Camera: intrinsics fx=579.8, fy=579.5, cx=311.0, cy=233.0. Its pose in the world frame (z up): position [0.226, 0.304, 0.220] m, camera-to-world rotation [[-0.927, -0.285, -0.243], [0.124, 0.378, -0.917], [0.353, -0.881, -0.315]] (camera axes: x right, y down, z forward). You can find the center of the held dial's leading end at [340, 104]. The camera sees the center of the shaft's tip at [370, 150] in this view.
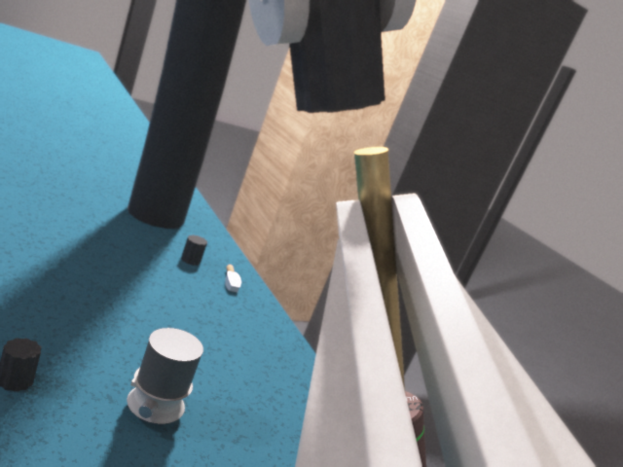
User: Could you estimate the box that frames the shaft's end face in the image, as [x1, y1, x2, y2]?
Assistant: [354, 147, 388, 154]
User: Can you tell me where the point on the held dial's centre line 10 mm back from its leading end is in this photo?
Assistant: [336, 53]
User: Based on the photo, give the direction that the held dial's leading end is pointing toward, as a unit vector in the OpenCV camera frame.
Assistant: [0.11, 0.93, 0.35]
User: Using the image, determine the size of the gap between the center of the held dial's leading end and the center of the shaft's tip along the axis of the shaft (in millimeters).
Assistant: 9.5
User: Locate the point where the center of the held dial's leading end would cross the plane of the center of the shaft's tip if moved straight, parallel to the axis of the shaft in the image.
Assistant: [344, 151]
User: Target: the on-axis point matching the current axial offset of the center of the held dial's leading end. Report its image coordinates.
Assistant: [367, 103]
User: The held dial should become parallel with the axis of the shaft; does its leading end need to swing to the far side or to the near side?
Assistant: Near side
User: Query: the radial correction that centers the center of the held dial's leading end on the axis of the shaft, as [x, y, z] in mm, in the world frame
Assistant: [-4.2, 3.2, 2.4]
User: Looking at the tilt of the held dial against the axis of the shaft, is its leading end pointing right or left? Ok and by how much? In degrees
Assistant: 0°
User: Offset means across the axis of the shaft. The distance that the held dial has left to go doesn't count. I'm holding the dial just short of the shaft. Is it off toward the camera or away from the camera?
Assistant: It's off away from the camera.
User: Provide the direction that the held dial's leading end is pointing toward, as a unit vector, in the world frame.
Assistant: [-0.45, 0.04, -0.89]
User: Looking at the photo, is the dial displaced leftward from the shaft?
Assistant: Yes
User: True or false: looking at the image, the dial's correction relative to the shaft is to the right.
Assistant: True
